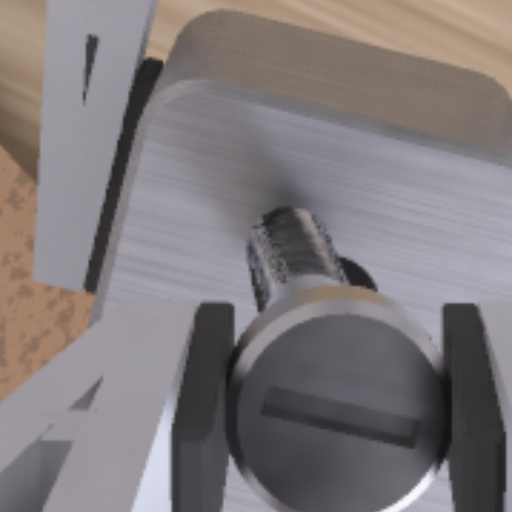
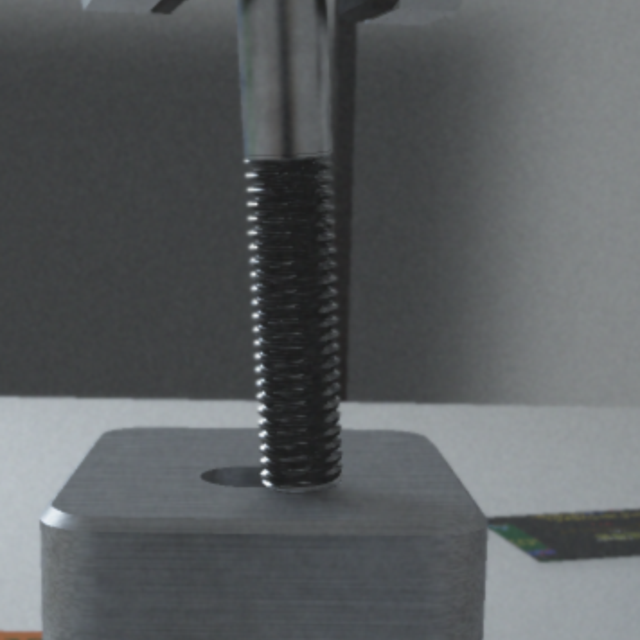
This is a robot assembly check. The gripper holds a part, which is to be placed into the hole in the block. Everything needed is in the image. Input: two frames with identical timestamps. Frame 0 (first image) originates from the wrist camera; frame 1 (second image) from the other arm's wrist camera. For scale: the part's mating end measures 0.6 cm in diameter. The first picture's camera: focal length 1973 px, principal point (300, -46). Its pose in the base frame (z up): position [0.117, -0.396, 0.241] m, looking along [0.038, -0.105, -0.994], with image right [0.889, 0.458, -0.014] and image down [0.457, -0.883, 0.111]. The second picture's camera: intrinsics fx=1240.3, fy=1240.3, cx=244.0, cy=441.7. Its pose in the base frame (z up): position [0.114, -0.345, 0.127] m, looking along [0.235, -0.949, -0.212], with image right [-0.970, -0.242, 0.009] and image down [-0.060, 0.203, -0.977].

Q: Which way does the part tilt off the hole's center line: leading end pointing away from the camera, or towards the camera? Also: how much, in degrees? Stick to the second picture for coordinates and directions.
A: away, 6 degrees

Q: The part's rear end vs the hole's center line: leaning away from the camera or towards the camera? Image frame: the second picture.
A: towards

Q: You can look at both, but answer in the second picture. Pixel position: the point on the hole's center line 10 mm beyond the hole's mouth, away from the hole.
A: (251, 342)

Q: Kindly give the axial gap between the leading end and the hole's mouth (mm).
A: 0.5 mm

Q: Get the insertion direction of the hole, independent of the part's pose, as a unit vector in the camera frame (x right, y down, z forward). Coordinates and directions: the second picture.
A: [-0.01, 0.98, 0.19]

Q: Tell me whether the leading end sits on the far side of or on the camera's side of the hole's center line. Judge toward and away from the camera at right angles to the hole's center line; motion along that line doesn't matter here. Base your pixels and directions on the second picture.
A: camera's side

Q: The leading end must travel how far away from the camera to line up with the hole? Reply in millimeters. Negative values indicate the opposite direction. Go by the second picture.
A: +3.6

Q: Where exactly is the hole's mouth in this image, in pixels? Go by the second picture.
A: (250, 476)

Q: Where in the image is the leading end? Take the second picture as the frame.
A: (302, 481)

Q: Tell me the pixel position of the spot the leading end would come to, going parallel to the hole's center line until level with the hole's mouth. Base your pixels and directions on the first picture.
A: (288, 244)

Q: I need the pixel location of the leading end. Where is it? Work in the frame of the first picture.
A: (288, 246)

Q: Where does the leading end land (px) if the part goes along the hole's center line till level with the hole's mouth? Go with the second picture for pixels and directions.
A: (302, 487)

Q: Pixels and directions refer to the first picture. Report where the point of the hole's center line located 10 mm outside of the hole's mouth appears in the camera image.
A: (326, 353)

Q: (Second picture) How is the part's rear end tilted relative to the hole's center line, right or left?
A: left

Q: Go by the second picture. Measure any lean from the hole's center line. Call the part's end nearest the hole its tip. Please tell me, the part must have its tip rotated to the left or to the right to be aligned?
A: To the left.

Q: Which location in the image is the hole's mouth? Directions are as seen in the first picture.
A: (327, 306)

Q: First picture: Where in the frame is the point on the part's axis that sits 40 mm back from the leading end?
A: (336, 403)

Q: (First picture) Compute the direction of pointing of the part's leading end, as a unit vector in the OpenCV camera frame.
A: [-0.07, -0.05, 1.00]

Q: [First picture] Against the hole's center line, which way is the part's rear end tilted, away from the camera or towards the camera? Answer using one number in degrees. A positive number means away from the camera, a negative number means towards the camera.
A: -5
